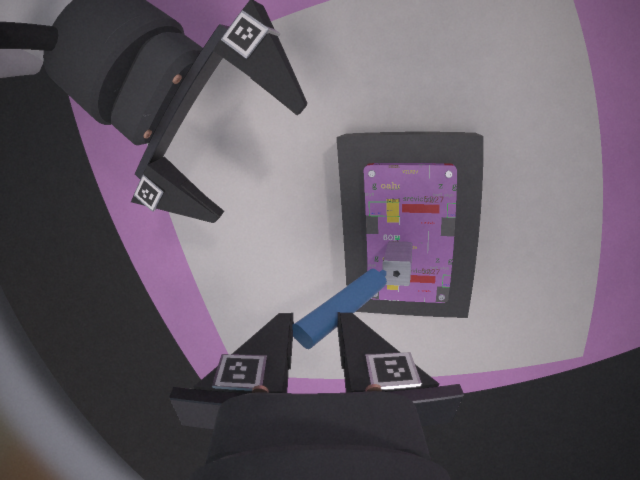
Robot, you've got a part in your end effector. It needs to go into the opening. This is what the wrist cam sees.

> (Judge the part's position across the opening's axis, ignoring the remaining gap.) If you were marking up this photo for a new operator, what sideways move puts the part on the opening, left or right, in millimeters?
Right, 8 mm
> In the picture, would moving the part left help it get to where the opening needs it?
No
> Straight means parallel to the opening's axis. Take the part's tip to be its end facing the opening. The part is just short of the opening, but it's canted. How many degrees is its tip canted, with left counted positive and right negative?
-21°
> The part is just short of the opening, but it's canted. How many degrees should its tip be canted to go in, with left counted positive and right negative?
+21°
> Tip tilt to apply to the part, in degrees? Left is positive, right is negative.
+21°
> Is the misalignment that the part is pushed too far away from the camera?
No
